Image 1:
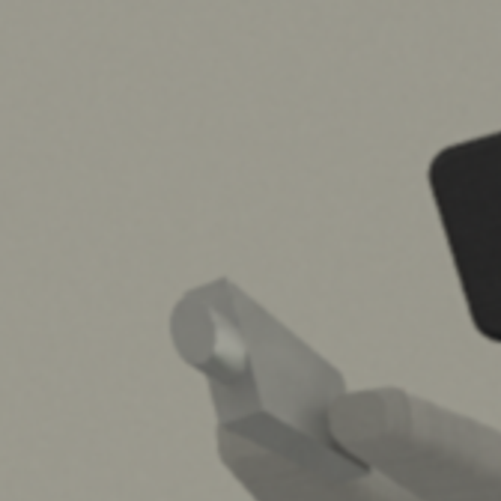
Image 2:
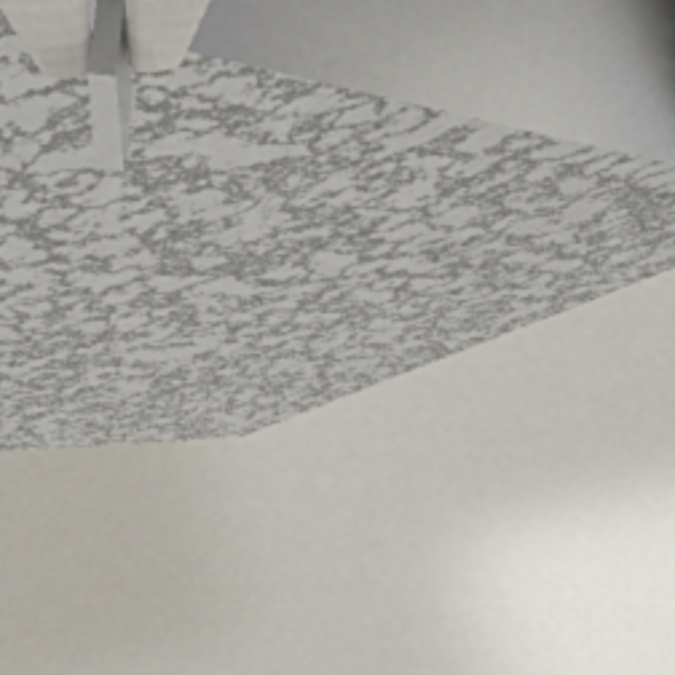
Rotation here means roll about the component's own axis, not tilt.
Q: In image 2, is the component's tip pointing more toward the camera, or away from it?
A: Away
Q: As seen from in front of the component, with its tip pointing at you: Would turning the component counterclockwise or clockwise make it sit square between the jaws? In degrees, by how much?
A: Clockwise, 10 degrees
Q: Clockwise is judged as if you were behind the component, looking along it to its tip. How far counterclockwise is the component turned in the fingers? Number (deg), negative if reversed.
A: -10
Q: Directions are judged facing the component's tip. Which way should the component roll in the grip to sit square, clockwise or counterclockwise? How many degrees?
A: Clockwise, 10 degrees
